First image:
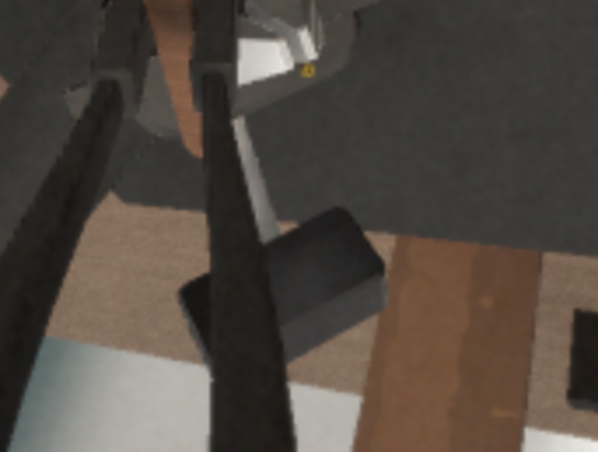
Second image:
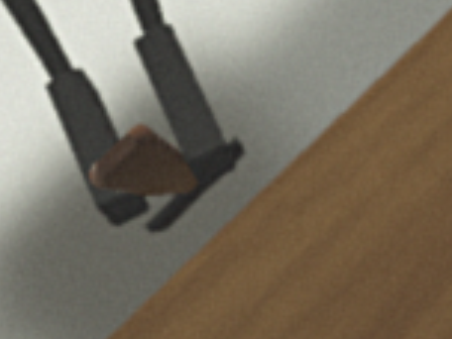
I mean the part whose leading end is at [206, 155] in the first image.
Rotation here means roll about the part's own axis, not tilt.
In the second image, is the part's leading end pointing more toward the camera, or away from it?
Toward
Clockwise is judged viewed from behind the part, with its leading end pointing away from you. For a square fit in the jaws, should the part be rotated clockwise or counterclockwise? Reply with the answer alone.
Counterclockwise
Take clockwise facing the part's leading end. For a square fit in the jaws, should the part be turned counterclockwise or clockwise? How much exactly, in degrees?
Clockwise, 18°
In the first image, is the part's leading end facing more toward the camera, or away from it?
Away
